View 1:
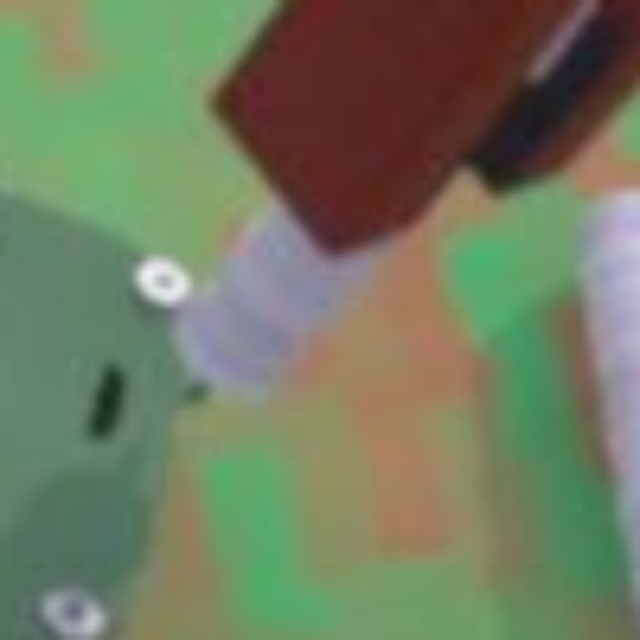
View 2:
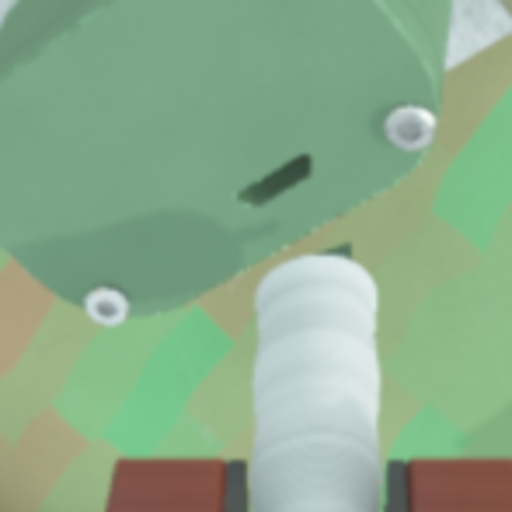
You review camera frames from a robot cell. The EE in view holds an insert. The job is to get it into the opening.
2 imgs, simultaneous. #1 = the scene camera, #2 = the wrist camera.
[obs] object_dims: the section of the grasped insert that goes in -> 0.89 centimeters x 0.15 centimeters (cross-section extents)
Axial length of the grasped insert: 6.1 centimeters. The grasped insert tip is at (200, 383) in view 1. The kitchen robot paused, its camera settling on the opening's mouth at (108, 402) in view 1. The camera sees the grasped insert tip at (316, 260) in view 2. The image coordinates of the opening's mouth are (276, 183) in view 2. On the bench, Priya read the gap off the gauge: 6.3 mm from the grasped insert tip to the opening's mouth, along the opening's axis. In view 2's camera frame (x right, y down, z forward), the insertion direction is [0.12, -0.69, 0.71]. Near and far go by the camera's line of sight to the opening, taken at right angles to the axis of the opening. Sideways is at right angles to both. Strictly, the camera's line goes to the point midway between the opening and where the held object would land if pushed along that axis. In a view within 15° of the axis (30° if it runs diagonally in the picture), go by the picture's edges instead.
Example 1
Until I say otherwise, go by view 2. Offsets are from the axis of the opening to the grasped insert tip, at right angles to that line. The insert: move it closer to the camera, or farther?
Closer
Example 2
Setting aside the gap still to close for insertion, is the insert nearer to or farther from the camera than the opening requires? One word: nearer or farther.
farther
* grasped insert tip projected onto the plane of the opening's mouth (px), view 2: (323, 224)
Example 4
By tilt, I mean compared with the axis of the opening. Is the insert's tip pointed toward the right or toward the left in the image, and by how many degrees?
Toward the left, 7.3°
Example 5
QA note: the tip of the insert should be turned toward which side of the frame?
Right
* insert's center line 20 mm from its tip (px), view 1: (305, 256)
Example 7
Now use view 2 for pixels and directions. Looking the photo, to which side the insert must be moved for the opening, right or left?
Left
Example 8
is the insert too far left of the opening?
no
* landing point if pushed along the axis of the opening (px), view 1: (176, 423)
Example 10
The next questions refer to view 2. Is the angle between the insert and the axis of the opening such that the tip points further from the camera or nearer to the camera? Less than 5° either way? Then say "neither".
neither
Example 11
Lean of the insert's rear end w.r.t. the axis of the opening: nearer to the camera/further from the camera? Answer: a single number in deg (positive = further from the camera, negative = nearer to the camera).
2.4
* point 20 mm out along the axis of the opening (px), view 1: (184, 273)
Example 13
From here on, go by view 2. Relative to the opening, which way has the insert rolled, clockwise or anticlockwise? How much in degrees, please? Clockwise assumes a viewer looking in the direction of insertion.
clockwise, 10.8°
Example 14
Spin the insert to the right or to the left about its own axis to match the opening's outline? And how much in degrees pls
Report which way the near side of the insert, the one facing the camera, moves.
left, 10.8°
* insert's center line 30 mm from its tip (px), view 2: (316, 478)
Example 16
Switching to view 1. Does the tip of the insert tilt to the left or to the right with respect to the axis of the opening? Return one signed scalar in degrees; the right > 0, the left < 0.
-6.2
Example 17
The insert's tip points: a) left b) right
a
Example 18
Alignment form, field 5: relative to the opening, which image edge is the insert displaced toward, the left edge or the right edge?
Right edge
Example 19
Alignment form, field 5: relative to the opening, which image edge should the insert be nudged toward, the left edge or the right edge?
Left edge
